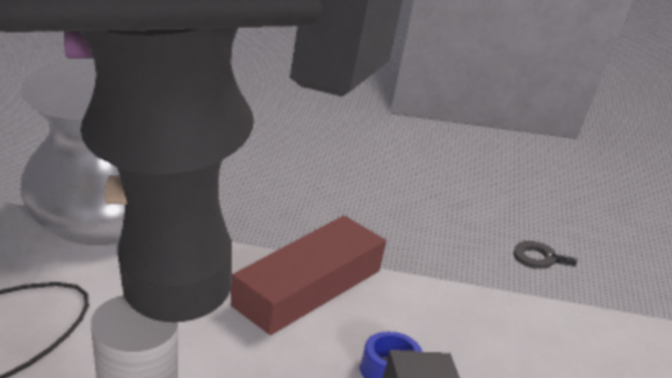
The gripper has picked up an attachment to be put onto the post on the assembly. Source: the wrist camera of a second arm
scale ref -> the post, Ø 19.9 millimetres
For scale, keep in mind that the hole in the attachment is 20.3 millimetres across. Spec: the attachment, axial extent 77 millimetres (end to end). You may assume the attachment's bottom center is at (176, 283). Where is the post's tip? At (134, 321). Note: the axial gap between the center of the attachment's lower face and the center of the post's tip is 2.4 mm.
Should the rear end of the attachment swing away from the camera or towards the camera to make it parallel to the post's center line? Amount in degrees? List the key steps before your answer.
If it were straight, the attachment would be seen about 51° from end-on
It's seen about 47° from end-on
Its rear end leans 51 - 47 = 4° towards the camera, so its bottom points away from the camera
Final answer: away, 4°

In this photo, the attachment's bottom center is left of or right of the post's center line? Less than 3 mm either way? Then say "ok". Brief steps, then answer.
Bottom at (176, 283), post at (134, 321)
Gap along the axis ≈ 2.4 mm
Pushed straight on, it lands at (176, 291)
Its miss has a component of 43.0 px right
Scale that way ≈ 4.34 px/mm
Offset = 43.0 / 4.34 = 9.9 mm
Final answer: right

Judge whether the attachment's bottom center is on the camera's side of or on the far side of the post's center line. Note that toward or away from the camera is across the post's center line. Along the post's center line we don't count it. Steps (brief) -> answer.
Bottom at (176, 283), post at (134, 321)
Gap along the axis ≈ 2.4 mm
Pushed straight on, it lands at (176, 291)
Its miss has a component of 28.8 px away from the camera
Scale that way ≈ 2.82 px/mm
Offset = 28.8 / 2.82 = 10.2 mm
Final answer: far side

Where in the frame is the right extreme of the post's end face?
(178, 320)

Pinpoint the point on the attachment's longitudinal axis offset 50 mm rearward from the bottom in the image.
(164, 84)

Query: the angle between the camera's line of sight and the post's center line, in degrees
49°

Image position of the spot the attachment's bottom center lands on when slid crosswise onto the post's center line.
(134, 313)

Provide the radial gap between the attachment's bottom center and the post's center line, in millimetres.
14.2 mm
